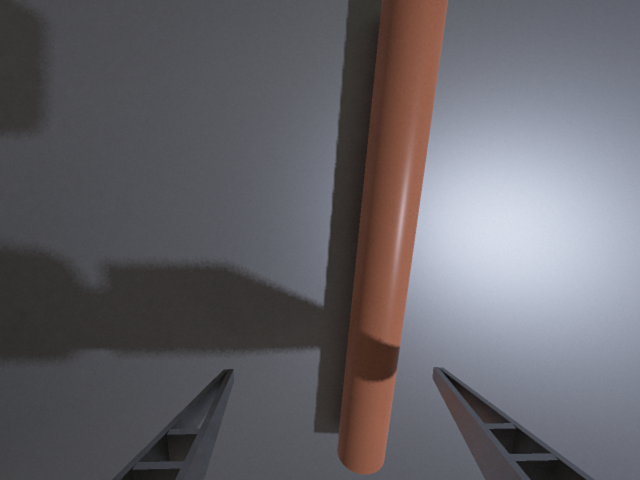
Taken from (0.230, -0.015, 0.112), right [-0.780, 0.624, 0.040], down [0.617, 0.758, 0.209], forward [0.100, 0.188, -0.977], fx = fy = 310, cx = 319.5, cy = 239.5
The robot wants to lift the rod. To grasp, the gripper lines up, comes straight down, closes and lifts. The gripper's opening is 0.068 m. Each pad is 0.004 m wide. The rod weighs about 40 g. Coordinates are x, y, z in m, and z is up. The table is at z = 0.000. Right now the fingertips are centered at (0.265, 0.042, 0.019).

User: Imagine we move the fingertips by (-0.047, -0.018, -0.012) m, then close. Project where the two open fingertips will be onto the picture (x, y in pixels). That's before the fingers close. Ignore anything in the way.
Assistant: (308, 238) and (499, 240)

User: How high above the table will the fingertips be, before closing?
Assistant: 0.007 m

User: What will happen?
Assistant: It's held firmly, and lifts cleanly.

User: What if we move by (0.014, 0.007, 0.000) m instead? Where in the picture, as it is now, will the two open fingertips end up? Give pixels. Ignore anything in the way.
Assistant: (218, 412) and (412, 409)

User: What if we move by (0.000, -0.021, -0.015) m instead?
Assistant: (205, 309) and (386, 309)
